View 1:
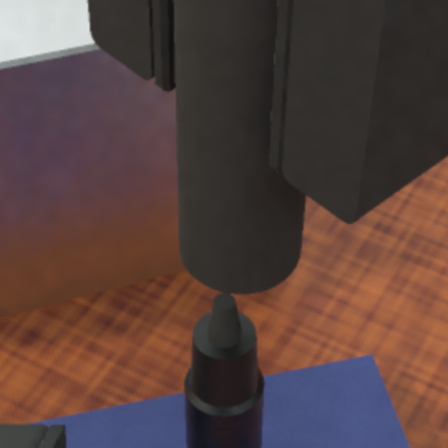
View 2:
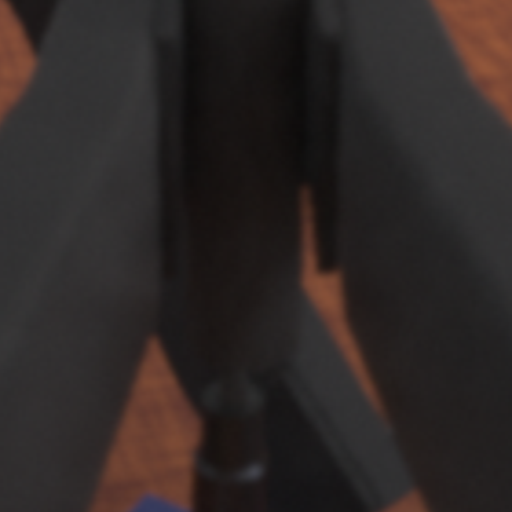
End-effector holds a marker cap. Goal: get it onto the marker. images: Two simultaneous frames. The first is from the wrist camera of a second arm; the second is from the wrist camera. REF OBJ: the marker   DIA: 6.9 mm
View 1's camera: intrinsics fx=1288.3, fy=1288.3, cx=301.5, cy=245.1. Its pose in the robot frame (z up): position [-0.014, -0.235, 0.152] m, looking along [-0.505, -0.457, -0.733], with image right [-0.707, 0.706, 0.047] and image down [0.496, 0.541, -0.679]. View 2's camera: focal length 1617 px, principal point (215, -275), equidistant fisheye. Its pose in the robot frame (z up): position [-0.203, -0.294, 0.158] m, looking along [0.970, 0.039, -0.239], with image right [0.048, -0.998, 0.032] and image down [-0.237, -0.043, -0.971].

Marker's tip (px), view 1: (224, 301)
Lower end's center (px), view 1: (240, 248)
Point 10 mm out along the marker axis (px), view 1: (225, 228)
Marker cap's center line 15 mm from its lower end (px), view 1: (244, 134)
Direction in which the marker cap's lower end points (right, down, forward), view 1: [-0.06, 0.64, 0.76]
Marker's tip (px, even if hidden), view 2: (235, 360)
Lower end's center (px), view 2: (245, 340)
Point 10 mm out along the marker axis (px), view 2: (238, 280)
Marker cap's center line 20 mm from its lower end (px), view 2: (245, 165)
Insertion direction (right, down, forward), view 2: [-0.03, 0.97, 0.24]
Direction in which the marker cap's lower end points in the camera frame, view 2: [0.01, 0.98, 0.21]
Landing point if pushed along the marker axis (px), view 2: (243, 377)
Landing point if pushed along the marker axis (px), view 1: (239, 280)
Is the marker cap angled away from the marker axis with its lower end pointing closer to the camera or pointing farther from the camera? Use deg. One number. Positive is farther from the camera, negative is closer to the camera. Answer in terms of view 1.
3
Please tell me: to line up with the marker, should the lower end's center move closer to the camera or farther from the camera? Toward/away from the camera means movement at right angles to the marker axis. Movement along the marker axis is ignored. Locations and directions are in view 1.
Closer
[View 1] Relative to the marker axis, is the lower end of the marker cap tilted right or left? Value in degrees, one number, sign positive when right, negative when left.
-1
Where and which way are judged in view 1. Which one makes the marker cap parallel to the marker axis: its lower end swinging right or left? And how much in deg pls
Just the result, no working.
1° right
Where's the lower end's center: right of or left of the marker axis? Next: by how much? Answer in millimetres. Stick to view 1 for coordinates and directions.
1 mm right
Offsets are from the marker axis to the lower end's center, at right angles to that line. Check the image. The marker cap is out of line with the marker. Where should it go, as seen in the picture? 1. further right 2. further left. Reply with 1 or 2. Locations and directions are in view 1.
2
